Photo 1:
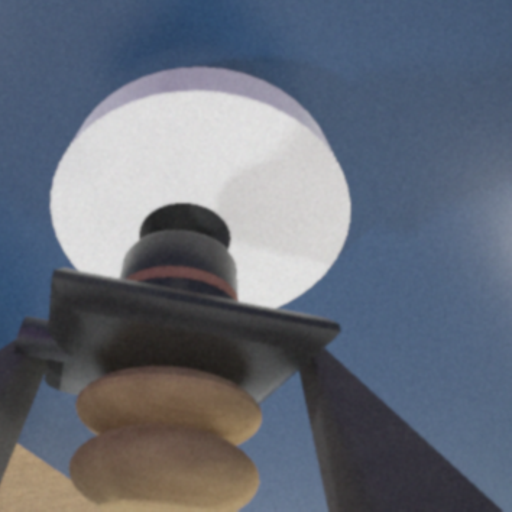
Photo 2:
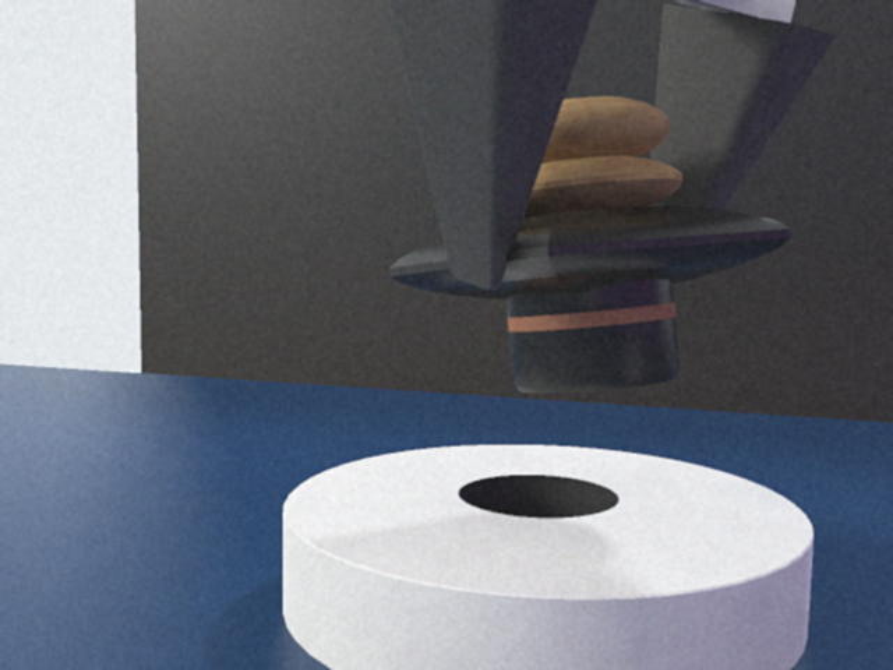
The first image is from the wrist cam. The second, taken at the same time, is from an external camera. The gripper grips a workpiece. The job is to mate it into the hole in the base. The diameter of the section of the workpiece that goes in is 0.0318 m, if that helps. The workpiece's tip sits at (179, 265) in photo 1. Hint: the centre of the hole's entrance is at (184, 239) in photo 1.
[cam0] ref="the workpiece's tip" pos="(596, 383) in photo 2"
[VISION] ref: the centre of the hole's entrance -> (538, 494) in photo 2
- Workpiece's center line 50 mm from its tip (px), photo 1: (162, 492)
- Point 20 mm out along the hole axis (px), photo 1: (180, 283)
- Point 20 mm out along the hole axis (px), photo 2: (541, 398)
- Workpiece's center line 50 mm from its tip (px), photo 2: (573, 122)
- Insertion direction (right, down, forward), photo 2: [-0.02, 0.99, 0.13]
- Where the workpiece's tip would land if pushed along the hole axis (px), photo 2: (592, 508)
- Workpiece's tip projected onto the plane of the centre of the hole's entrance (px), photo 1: (185, 209)
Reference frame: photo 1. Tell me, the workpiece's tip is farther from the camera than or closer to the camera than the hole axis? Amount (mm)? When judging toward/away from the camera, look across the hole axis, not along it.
Closer, 13.3 mm
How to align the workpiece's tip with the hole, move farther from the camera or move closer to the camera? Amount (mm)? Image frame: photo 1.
Farther, 13.3 mm
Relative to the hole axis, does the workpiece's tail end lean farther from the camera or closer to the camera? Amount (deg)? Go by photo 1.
Farther, 8°
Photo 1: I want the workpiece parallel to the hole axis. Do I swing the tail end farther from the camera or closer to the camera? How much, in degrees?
Closer, 8°
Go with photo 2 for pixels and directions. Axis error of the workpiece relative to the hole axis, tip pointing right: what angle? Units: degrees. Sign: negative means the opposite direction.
+7
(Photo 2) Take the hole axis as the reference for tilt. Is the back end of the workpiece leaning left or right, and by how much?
Left, 7°
